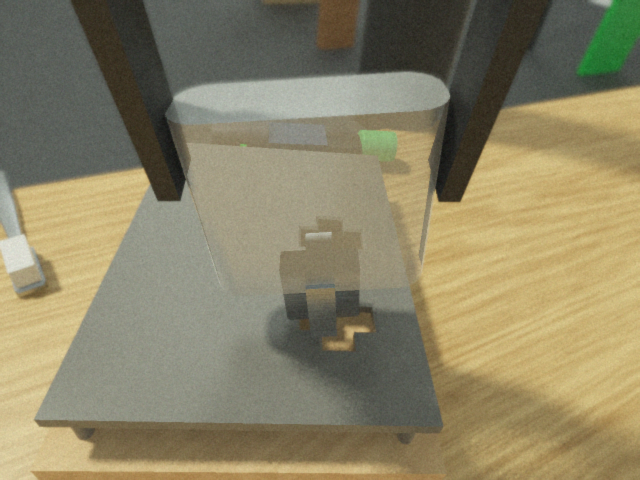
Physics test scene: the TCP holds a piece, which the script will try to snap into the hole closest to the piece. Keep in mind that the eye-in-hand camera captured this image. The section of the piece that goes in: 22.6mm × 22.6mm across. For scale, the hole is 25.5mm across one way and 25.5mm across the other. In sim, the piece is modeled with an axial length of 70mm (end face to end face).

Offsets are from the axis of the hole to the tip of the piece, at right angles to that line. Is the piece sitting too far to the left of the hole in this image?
Yes
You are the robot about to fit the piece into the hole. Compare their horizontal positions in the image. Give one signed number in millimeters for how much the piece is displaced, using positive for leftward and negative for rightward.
+5 mm
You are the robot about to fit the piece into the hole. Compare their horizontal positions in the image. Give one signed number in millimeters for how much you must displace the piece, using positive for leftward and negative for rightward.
-5 mm
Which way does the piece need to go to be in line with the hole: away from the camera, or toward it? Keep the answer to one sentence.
It needs to go away from the camera.
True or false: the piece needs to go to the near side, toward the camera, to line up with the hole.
False
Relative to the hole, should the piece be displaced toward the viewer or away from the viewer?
Away from the viewer
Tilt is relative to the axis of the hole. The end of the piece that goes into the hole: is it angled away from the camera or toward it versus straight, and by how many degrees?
Away from the camera, 2°
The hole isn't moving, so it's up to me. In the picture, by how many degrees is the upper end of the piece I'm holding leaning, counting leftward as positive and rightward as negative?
8°
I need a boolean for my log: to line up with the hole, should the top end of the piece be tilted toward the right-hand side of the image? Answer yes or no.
yes
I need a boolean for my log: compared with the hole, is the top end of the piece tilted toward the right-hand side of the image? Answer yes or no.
no
